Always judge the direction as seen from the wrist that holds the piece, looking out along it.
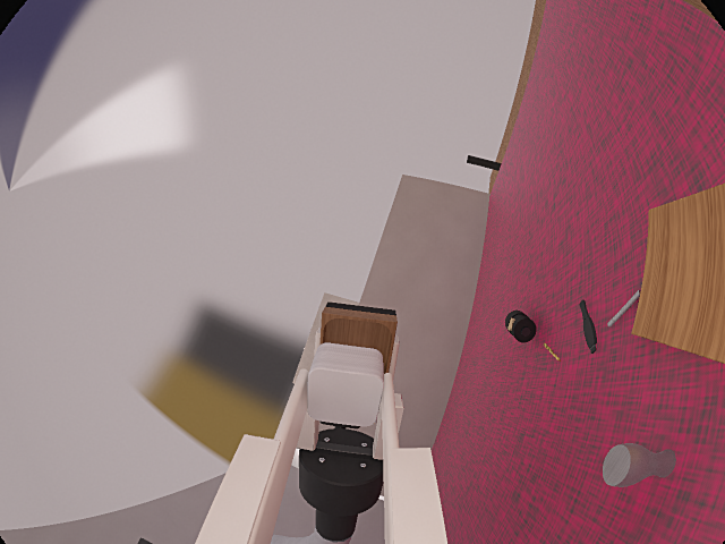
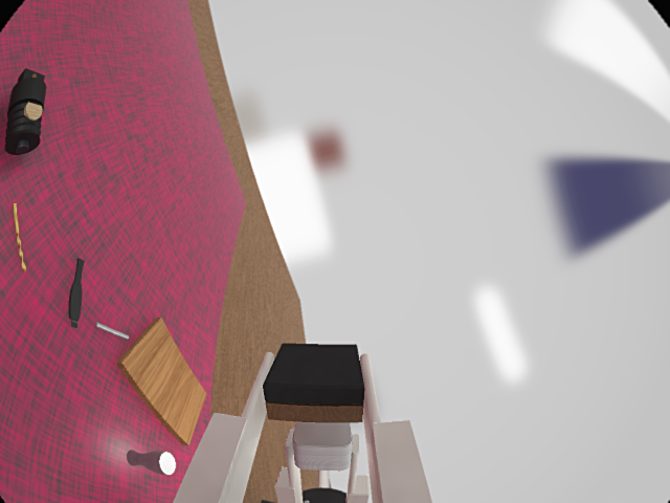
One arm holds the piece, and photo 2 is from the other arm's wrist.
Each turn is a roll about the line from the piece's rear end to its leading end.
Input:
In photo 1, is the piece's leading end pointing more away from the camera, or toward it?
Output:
Away
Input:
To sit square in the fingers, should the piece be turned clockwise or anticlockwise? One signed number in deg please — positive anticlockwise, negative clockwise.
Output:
5.9
